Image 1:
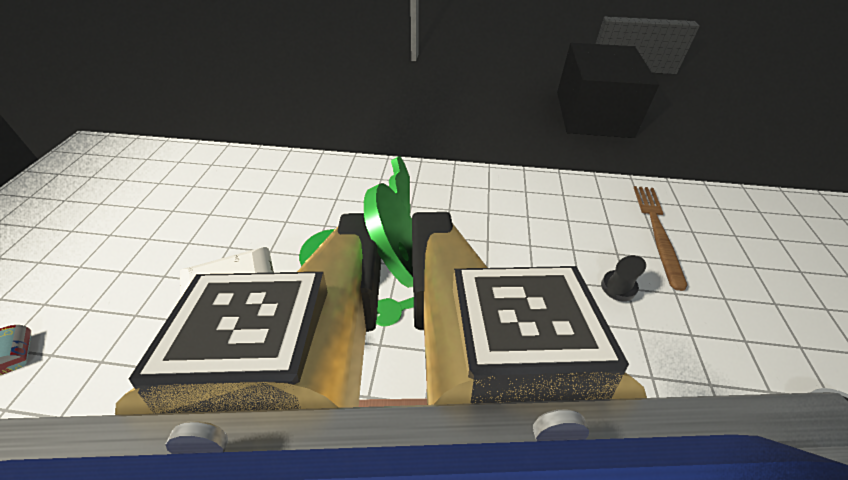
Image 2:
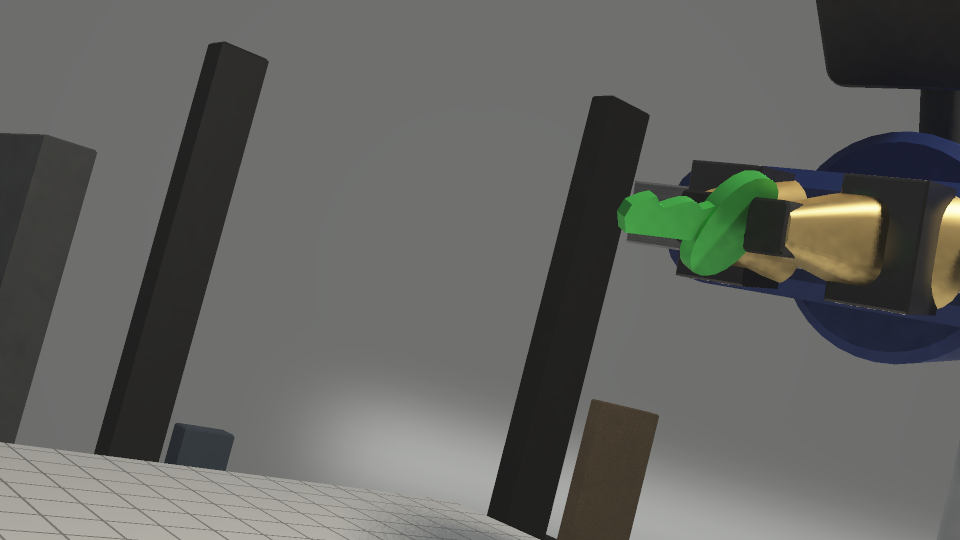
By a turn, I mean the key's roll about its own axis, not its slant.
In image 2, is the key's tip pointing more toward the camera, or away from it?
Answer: toward
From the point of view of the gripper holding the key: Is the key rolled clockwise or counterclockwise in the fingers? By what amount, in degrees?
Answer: 28 deg counterclockwise
